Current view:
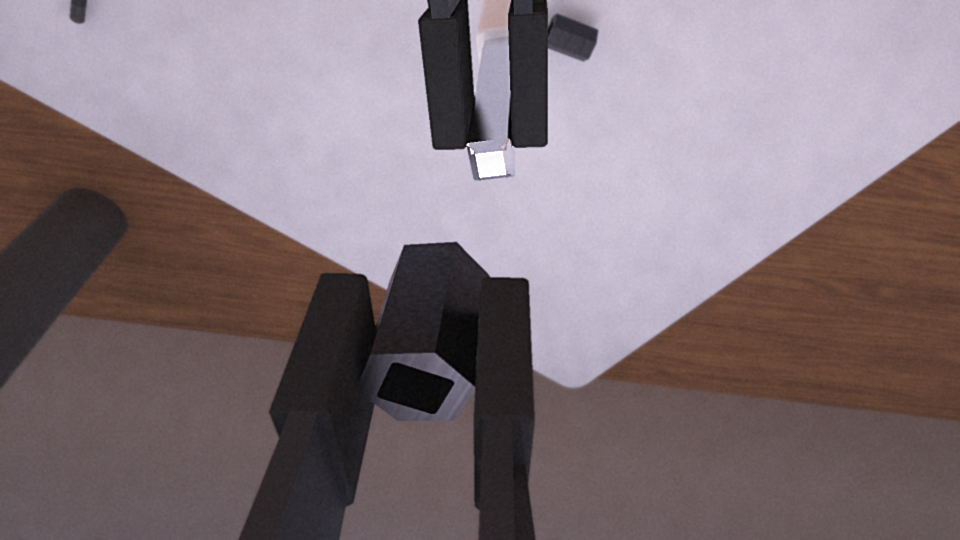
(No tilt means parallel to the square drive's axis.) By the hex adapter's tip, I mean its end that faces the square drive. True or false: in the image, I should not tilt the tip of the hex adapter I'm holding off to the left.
False
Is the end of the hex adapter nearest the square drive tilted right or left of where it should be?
right
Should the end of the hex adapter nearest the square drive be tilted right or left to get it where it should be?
left
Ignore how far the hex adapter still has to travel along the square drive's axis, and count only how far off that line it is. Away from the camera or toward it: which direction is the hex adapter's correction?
Toward the camera.
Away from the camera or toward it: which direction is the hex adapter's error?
Away from the camera.
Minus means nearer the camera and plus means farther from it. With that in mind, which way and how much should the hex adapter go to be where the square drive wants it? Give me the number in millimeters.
-7 mm
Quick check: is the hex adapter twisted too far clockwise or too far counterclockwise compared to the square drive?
clockwise
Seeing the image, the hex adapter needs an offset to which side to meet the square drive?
The right
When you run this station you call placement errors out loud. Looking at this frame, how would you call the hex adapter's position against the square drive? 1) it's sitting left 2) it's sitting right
1
